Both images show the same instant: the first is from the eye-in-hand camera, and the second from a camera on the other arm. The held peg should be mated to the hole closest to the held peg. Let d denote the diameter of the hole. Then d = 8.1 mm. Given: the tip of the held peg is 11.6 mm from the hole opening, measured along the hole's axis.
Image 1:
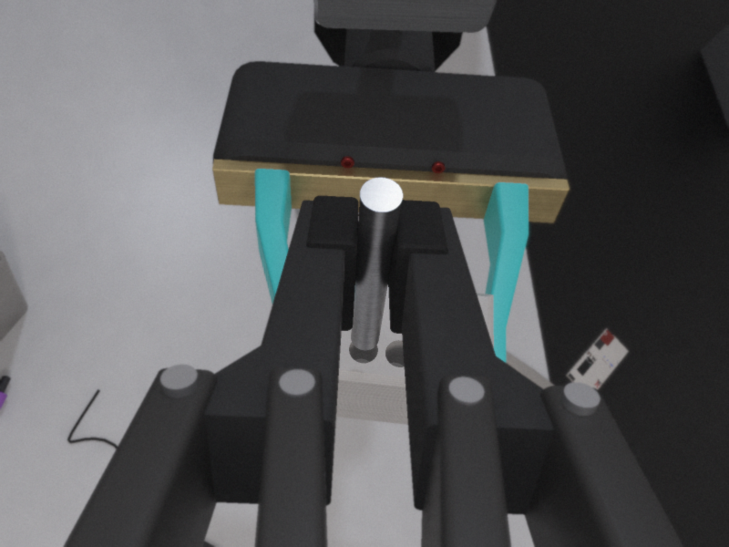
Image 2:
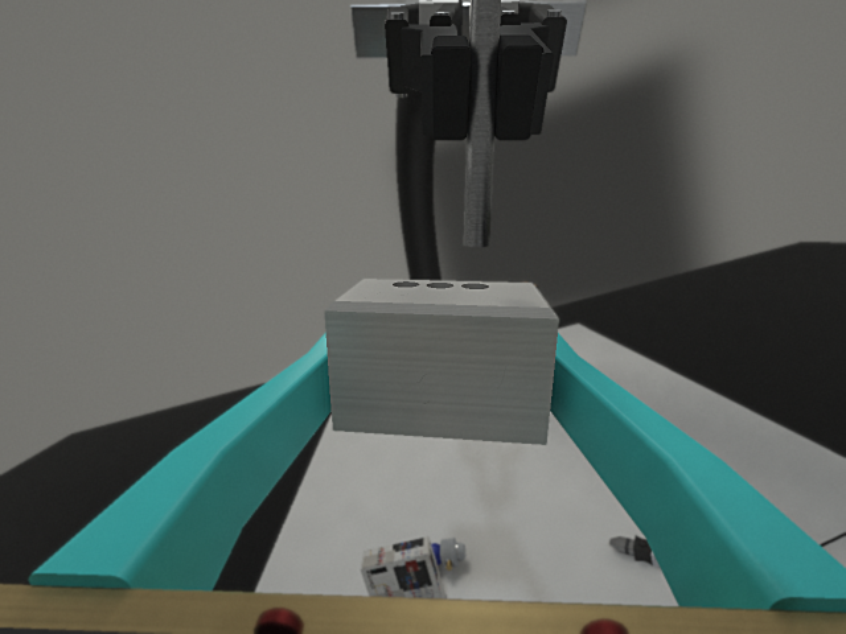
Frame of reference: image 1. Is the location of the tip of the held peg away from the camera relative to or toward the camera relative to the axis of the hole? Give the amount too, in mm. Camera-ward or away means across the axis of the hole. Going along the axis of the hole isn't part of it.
1.4 mm toward

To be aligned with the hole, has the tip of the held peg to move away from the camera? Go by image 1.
yes

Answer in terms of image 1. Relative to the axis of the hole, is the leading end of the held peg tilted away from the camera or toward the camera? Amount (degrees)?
0°
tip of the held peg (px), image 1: [365, 337]
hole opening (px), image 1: [363, 349]
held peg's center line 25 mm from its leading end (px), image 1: [370, 291]
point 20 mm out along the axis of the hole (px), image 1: [367, 317]
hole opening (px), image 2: [475, 286]
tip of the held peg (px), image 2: [476, 245]
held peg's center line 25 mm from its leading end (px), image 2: [479, 151]
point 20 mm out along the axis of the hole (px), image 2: [477, 215]
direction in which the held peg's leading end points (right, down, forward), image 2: [0.00, 0.96, 0.28]
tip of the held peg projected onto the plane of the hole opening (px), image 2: [474, 285]
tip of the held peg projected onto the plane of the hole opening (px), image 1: [363, 354]
